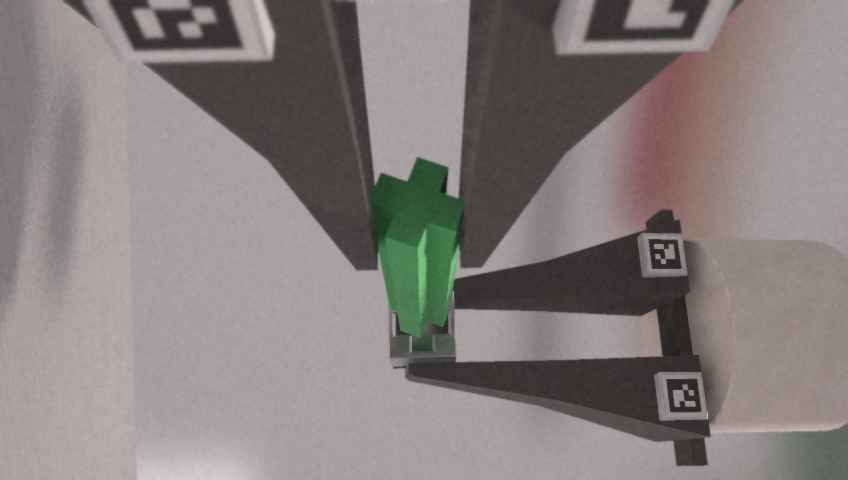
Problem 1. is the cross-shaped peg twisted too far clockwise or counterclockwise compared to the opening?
clockwise
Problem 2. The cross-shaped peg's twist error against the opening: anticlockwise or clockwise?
The twist error is clockwise.
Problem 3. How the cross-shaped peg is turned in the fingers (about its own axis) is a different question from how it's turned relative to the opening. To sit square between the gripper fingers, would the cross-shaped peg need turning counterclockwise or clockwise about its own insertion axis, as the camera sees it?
Counterclockwise
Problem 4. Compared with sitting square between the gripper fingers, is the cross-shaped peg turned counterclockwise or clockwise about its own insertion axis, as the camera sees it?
Clockwise
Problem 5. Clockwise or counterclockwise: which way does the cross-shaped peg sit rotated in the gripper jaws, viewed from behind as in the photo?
Clockwise
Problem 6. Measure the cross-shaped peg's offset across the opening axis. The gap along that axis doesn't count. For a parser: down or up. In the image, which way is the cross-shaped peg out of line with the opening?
up
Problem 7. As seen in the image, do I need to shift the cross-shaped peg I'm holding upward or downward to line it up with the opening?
downward
